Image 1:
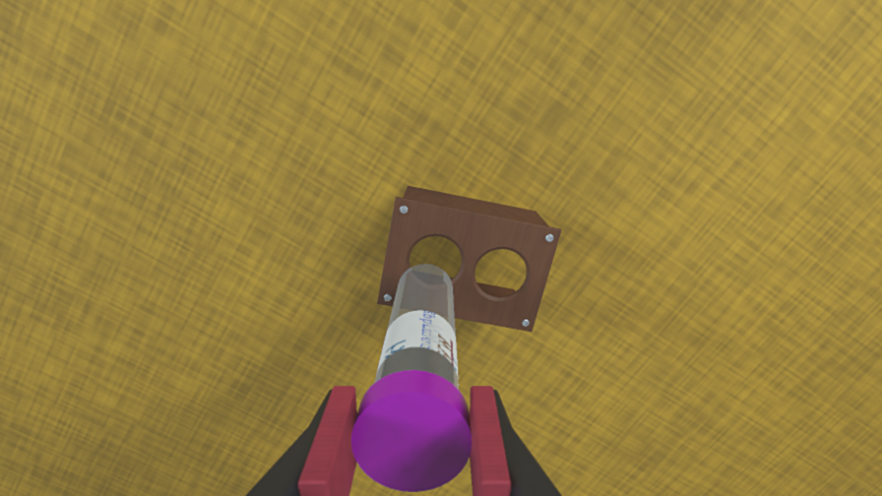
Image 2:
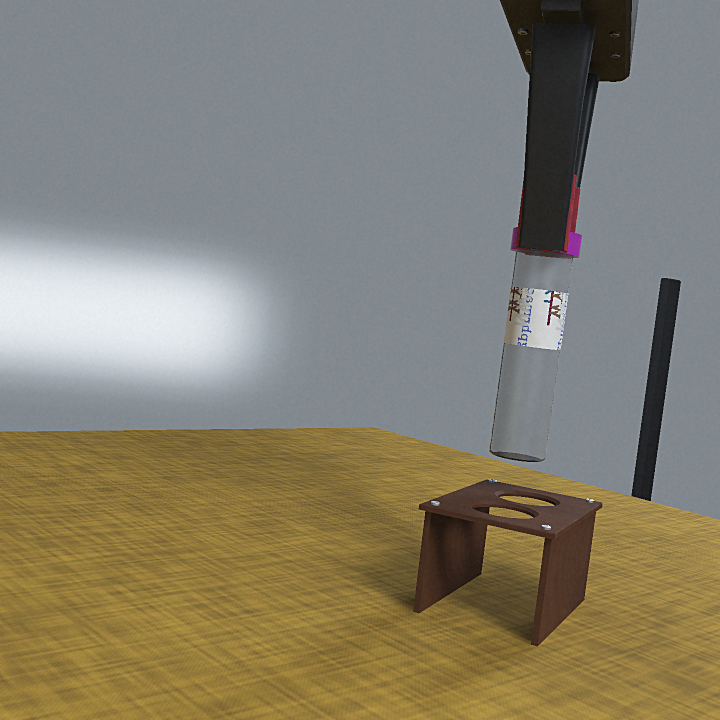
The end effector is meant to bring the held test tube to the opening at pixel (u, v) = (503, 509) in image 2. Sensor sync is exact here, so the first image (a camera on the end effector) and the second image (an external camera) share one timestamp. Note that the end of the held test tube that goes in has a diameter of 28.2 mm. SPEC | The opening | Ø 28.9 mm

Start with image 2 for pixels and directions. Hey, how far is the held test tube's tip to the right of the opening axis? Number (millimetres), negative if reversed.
3.1

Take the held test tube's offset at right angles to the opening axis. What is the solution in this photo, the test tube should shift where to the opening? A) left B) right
A

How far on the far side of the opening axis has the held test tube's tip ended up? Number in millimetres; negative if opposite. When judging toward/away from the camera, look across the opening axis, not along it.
41.4

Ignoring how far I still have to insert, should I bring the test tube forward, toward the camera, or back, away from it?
I should bring it forward.

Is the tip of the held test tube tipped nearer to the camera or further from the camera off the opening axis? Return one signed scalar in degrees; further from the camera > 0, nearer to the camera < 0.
0

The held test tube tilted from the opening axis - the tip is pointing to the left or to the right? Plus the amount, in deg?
0°

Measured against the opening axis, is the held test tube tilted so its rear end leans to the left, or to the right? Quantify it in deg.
0°
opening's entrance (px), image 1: [501, 274]
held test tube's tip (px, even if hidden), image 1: [425, 289]
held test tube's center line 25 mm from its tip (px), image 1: [423, 309]
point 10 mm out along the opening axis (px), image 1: [503, 281]
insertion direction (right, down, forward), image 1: [0.00, -0.30, 0.95]
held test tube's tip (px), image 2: [516, 456]
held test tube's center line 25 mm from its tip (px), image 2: [523, 407]
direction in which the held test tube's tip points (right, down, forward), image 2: [-0.12, 0.99, 0.06]
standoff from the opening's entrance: 18.7 mm
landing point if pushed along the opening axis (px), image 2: [512, 493]
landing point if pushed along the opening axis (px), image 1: [426, 275]
